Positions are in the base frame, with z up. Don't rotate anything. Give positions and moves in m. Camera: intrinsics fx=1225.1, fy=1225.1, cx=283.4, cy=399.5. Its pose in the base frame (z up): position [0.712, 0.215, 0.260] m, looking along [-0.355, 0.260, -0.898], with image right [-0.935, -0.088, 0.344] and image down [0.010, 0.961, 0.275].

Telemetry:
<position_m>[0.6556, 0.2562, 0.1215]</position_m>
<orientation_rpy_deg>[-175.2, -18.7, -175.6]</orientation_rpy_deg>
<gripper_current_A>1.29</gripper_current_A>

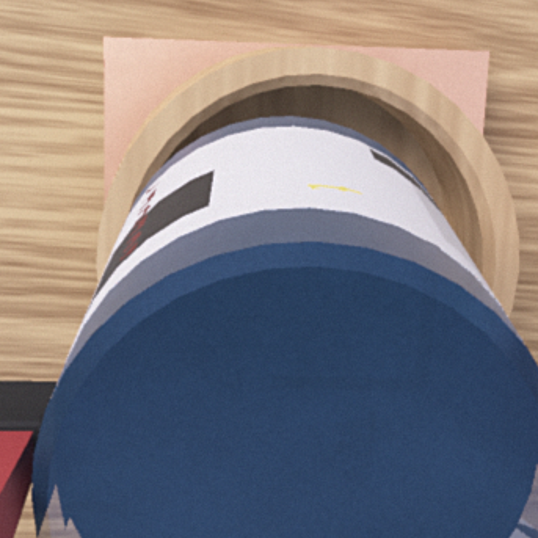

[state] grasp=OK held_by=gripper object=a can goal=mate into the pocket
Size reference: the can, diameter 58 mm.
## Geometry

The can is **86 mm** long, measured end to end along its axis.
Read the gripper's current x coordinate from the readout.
0.6556

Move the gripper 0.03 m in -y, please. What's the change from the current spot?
[0.0000, -0.0300, 0.0000]

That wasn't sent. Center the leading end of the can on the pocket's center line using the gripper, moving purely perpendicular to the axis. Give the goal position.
[0.6488, 0.2565, 0.1233]

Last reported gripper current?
1.29 A
